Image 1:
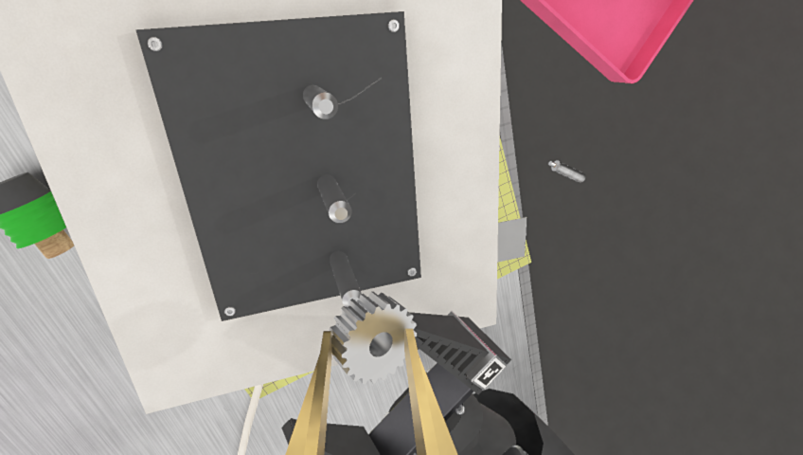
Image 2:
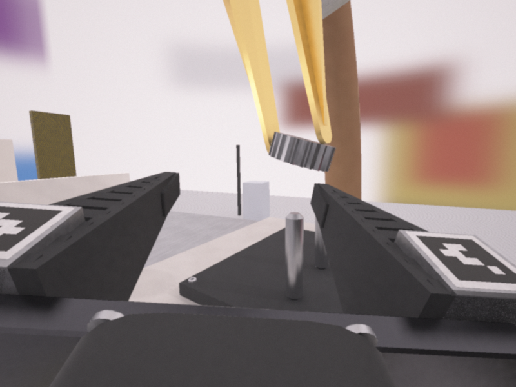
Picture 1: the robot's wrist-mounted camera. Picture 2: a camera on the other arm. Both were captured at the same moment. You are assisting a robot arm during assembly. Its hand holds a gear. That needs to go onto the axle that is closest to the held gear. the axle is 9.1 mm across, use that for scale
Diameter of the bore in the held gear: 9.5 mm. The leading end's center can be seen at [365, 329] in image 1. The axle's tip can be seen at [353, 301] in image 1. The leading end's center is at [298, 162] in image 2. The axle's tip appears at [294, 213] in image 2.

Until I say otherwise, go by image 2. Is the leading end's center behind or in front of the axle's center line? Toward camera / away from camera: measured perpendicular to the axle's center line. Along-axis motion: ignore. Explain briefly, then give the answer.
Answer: Image 2: leading end at [298, 162], axle at [294, 213]
Image 1: leading end at [365, 329], axle at [353, 301]
Let g be the gap along the axis, d the offset away from image 2's camera, and s the offset to the right in image 2
s ≈ 1.4 mm
In image 2 it looks 24.9 mm out along the axis: 0.97 g + 0.23 d = 24.9
In image 1 it looks 11.2 mm out along the axis: 0.55 g - 0.81 d - 0.22 s = 11.2
Solving: g = 25.0 mm, d = 2.8 mm
So: behind
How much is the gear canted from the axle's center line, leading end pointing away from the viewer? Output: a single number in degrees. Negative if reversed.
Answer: 5
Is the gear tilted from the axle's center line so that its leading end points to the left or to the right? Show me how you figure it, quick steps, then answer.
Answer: Leading end at [298, 162]
10 mm back along its center line: [303, 142]
If it were straight, that would be at [298, 141]
The difference has a component of 5.8 px to the right
At about 2.11 px/mm, that's 5.8 / 2.11 = 2.7 mm
Its rear end leans asin(2.7 / 10) = 16° that way, so its leading end points to the left
So: left
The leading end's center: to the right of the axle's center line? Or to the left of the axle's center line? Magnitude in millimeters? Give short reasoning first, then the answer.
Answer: Leading end at [298, 162], axle at [294, 213]
Gap along the axis ≈ 24.9 mm
Pushed straight on, it lands at [297, 212]
Its miss has a component of 2.9 px to the right
Scale that way ≈ 2.03 px/mm
Offset = 2.9 / 2.03 = 1.4 mm
So: right, 1.4 mm
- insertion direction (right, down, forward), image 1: [-0.28, -0.36, 0.89]
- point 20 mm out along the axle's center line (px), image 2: [294, 172]
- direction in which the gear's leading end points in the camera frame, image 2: [-0.24, 0.94, 0.26]
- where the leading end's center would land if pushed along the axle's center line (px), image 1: [353, 295]
